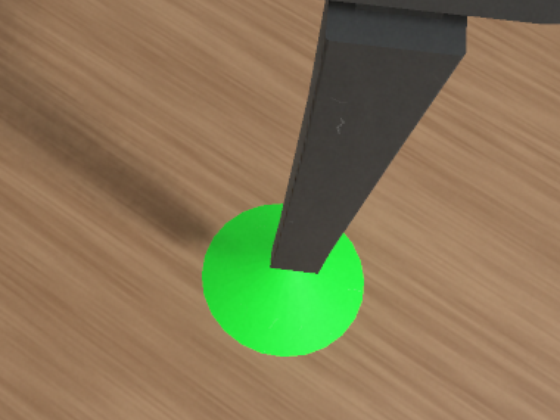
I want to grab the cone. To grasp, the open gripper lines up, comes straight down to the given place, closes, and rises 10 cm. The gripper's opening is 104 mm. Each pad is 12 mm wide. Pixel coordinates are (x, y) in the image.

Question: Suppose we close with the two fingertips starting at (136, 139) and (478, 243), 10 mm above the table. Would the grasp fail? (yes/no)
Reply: yes
